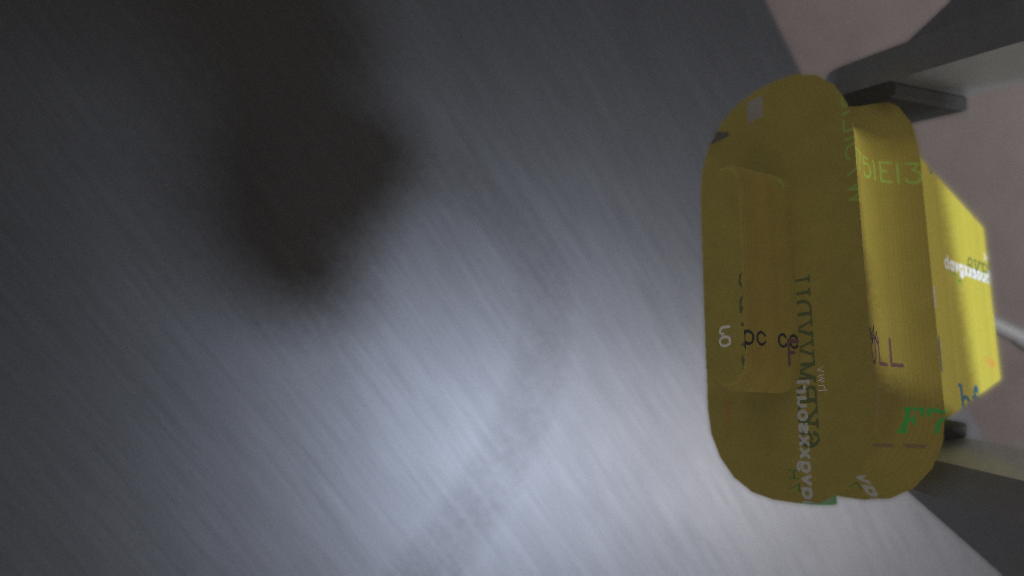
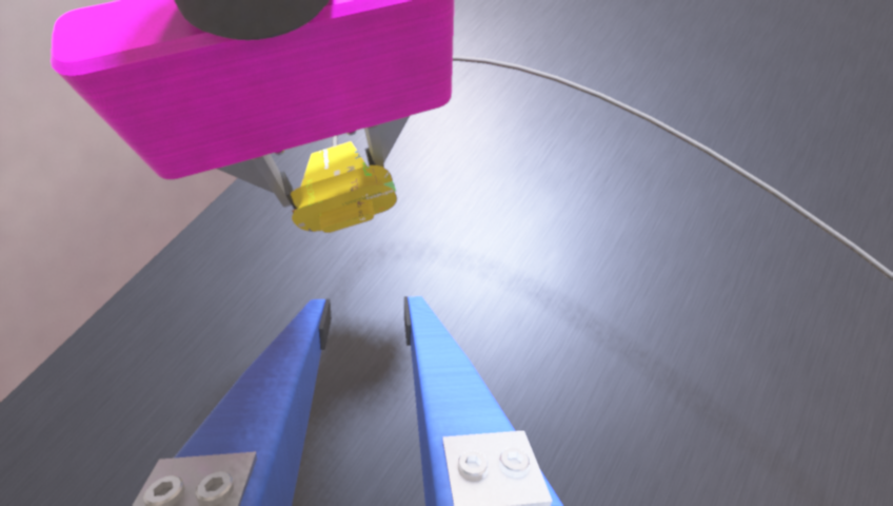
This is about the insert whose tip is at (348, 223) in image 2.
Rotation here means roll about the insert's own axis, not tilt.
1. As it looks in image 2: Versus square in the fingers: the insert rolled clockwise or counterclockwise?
Counterclockwise
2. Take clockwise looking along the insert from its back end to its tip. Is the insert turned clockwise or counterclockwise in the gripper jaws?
Clockwise
